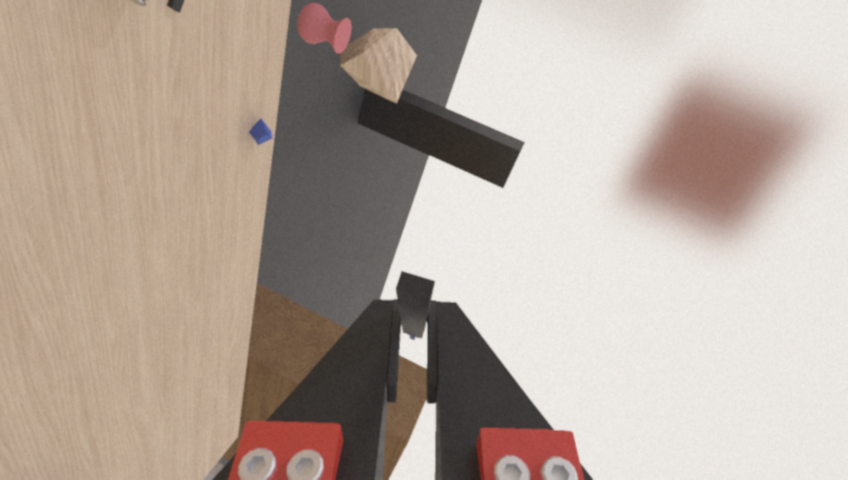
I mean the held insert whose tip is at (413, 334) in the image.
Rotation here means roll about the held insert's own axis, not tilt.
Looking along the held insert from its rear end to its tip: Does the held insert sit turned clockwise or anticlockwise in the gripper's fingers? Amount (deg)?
15° clockwise

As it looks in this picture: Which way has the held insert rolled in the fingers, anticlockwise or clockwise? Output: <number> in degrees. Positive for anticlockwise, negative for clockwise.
-15

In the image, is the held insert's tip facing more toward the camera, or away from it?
Away

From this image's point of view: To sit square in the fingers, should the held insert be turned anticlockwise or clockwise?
Anticlockwise
